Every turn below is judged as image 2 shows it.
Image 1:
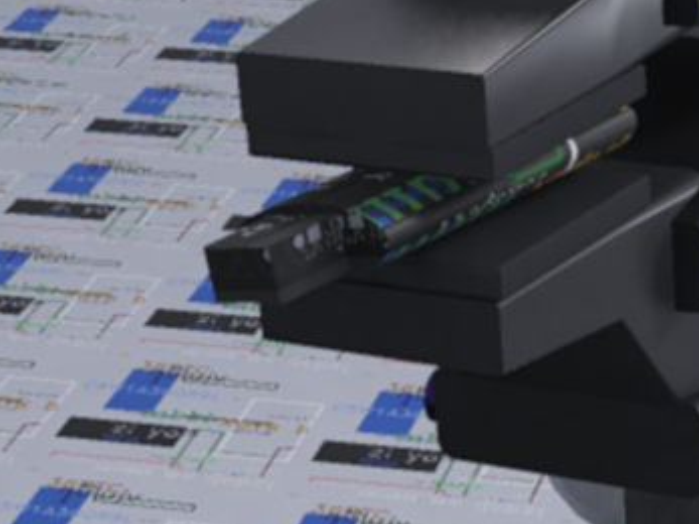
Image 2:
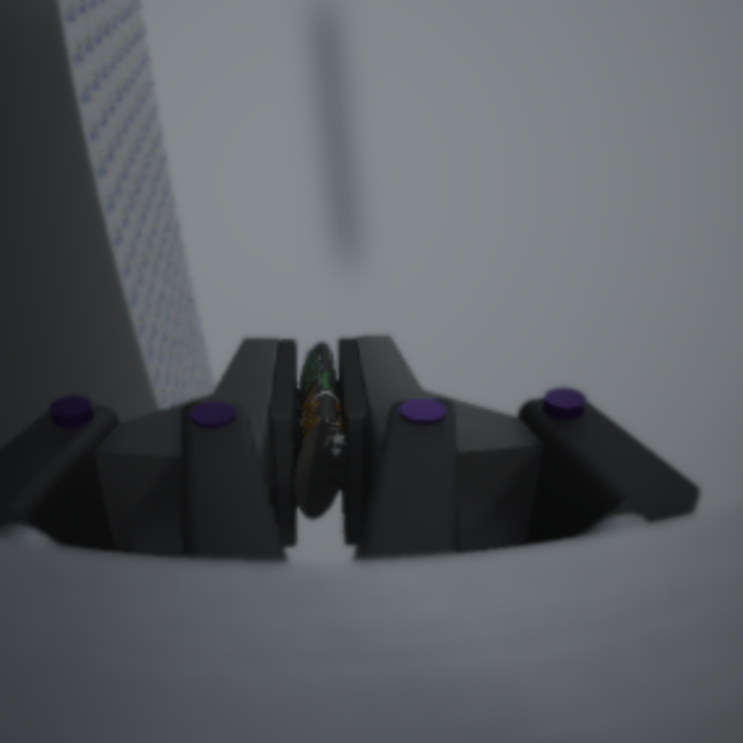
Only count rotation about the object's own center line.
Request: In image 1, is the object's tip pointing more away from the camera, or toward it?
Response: Toward
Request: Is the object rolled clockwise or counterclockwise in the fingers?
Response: Clockwise
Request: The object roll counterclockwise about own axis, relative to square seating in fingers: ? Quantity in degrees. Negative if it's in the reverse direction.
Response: -9
